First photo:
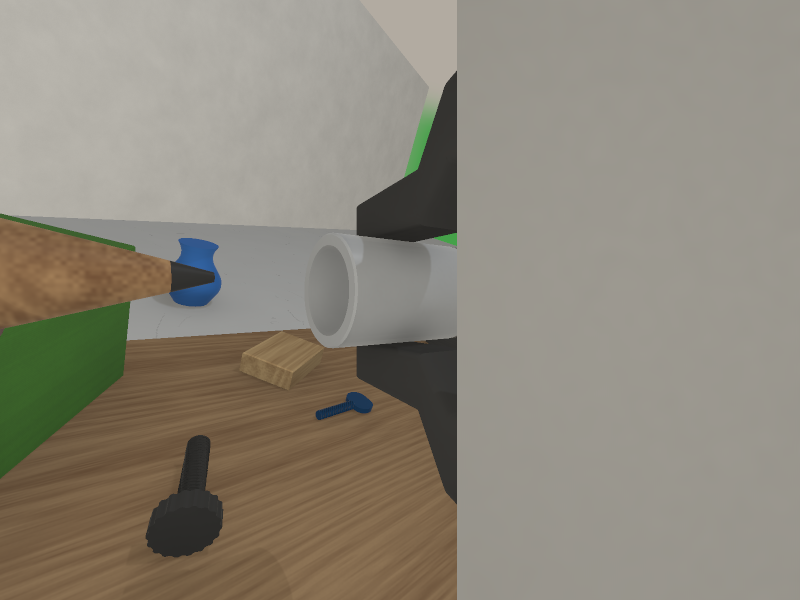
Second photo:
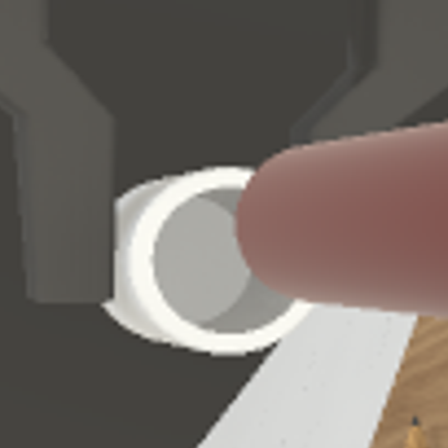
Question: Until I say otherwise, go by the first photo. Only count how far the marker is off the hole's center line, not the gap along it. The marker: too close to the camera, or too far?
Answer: Too close

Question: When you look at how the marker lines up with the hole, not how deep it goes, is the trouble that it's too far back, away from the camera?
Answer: No

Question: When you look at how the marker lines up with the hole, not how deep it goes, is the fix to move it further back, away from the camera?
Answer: Yes

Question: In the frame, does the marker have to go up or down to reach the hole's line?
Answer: It has to go down in the frame.

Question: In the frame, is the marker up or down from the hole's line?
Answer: It's up from the line in the frame.
